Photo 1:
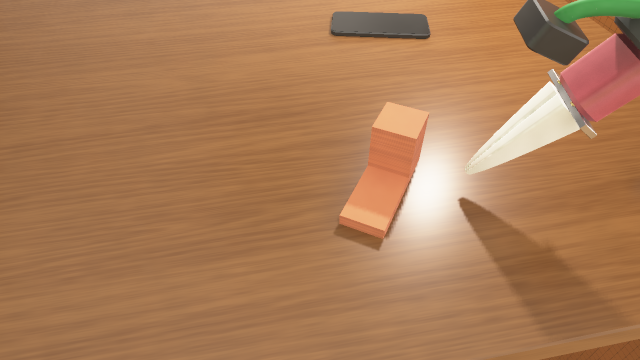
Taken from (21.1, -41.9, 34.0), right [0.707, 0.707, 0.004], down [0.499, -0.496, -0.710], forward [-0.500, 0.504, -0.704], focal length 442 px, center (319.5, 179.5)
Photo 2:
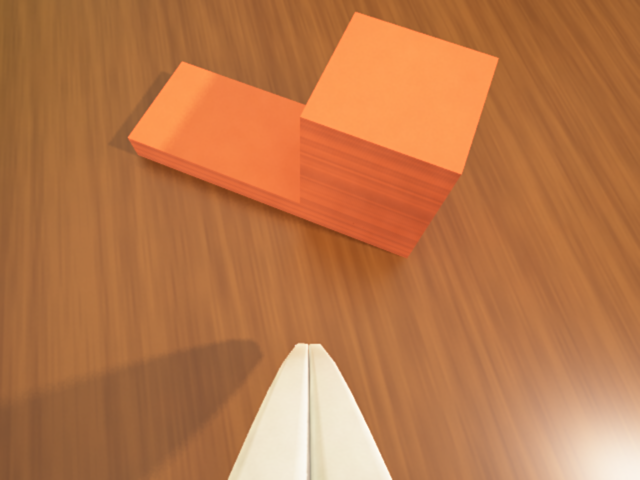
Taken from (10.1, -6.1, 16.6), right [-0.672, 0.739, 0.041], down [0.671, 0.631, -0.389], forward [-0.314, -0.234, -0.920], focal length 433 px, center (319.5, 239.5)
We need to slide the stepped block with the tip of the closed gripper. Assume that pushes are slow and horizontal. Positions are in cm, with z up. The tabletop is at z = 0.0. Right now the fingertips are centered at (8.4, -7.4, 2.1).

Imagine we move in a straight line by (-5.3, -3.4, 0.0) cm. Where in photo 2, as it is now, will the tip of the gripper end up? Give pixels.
(336, 186)

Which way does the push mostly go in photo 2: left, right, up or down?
up

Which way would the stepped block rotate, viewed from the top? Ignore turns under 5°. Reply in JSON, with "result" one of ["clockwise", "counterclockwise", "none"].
{"result": "none"}
